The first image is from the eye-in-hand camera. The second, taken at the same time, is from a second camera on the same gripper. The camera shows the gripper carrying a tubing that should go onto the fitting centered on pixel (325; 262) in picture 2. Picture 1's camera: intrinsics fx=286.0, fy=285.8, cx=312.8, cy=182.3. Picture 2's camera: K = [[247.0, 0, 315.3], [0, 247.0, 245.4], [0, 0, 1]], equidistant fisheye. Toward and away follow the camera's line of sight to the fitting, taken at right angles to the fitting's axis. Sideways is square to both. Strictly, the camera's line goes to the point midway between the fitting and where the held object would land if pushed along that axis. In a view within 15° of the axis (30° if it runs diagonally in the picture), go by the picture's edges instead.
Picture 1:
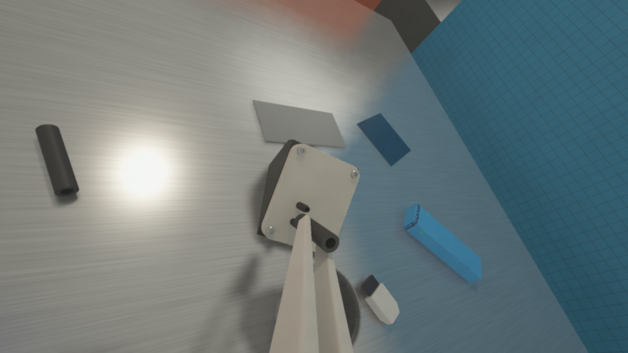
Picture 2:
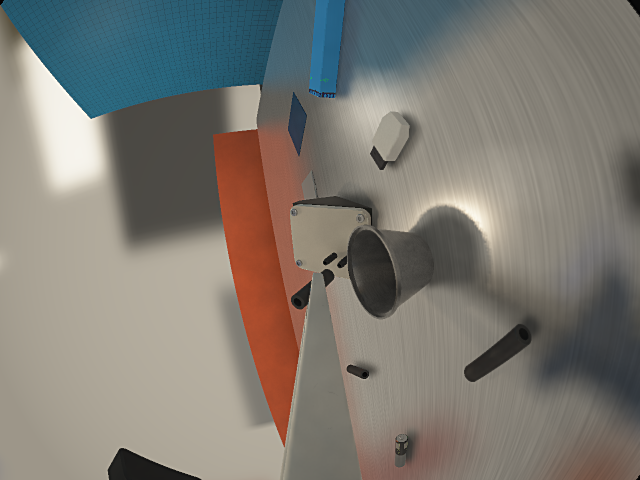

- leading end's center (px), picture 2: [328, 275]
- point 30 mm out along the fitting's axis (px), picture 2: [301, 281]
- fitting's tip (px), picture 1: [307, 209]
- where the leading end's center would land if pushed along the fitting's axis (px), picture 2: [334, 270]
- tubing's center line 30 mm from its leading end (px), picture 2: [304, 295]
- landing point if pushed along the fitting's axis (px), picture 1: [296, 218]
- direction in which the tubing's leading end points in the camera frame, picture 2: [0.50, -0.32, 0.81]

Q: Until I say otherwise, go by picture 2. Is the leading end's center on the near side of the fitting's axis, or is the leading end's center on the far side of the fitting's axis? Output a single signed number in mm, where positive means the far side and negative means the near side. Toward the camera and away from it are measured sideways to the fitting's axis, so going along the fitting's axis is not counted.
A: -2
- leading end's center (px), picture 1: [301, 221]
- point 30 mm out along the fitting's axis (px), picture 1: [328, 220]

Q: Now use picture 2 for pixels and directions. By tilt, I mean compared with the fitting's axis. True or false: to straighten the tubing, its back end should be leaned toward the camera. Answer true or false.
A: false

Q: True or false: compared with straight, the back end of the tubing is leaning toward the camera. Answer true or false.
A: true

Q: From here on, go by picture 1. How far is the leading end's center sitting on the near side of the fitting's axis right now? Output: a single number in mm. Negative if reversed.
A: 3

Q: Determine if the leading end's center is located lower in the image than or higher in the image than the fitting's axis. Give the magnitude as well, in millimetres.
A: lower, 8 mm
